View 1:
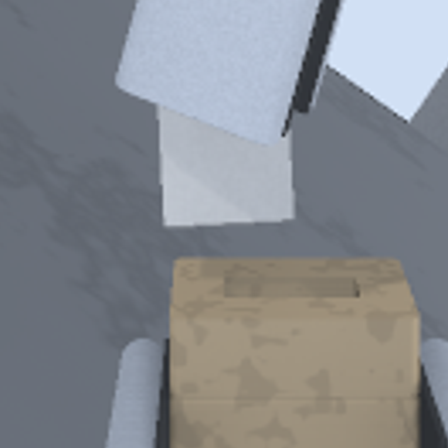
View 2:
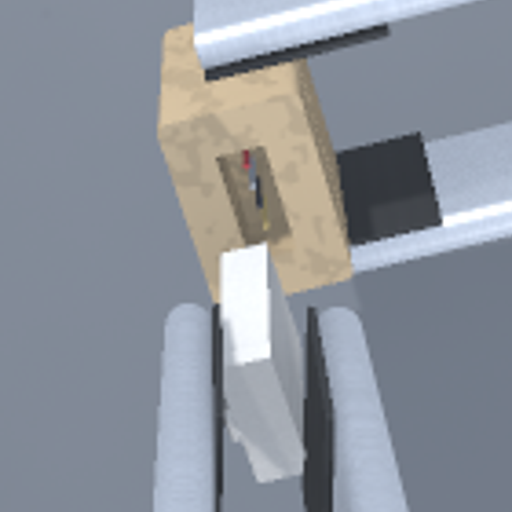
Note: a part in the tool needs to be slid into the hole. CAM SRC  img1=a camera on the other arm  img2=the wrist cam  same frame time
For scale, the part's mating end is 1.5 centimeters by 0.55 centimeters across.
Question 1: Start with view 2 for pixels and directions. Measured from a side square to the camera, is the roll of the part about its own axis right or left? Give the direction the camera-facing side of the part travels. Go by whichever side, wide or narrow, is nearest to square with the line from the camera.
left
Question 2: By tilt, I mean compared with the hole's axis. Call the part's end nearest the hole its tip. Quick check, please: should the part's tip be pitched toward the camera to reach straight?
No
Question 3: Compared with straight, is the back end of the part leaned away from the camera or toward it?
Away from the camera
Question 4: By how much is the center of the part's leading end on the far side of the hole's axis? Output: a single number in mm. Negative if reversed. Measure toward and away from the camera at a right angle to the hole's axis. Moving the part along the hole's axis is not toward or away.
7.3
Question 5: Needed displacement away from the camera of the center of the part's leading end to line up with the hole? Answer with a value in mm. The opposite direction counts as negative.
-7.3
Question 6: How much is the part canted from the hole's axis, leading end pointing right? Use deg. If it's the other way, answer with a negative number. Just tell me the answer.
1
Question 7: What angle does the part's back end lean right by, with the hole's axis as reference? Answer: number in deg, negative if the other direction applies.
-1
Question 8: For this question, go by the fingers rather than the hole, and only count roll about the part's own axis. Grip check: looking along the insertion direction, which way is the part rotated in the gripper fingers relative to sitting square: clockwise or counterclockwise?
Counterclockwise
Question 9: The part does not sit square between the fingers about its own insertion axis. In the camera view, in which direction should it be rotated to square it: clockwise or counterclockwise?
Clockwise
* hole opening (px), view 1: (290, 286)
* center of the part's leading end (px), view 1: (229, 218)
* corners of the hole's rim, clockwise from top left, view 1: (223, 276), (355, 276), (360, 297), (223, 297)
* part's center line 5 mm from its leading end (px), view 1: (226, 174)
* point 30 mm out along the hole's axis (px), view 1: (290, 26)
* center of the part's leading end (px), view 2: (261, 295)
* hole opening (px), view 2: (256, 204)
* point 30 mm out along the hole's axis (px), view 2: (266, 387)
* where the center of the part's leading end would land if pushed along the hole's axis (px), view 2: (259, 255)
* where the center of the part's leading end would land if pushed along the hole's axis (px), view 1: (229, 281)
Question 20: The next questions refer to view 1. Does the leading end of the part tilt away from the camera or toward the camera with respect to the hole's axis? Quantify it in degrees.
toward, 2°
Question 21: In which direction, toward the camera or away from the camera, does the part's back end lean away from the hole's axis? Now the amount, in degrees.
away, 2°
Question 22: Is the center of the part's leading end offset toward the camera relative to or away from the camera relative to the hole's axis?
away
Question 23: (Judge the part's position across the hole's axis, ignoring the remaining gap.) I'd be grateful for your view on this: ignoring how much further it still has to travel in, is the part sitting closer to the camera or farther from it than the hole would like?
farther
